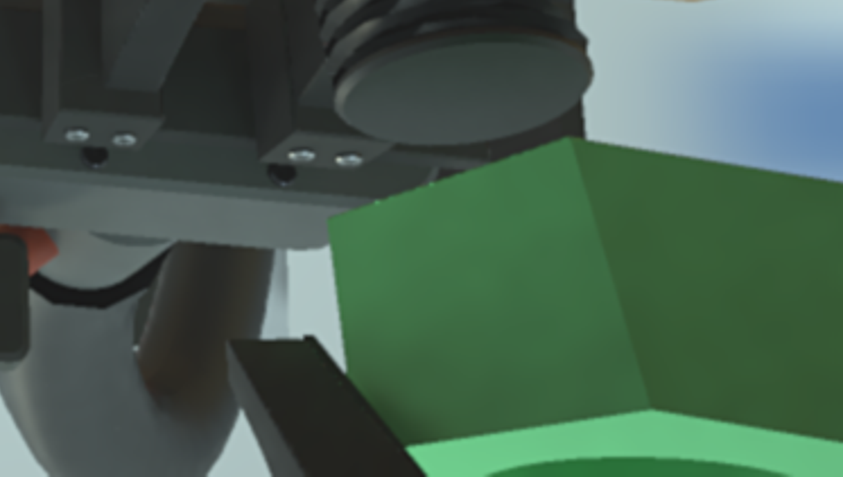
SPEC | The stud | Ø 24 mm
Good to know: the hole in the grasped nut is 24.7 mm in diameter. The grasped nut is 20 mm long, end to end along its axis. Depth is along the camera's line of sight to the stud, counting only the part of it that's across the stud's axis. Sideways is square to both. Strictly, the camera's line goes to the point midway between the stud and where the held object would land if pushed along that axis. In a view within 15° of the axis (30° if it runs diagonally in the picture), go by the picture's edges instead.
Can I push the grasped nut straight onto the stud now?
No. Swing the grasped nut's tail end 6° to the far side, pivoting on its leading end. Shift the grasped nut 5 mm left and 4 mm to the near side. Then push it straight on.
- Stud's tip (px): [461, 98]
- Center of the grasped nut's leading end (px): [570, 257]
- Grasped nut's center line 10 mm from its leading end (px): [602, 370]
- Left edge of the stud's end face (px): [345, 116]
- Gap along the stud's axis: 15 mm
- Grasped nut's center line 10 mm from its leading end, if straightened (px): [606, 373]
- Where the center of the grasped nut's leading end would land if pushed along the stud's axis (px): [524, 106]
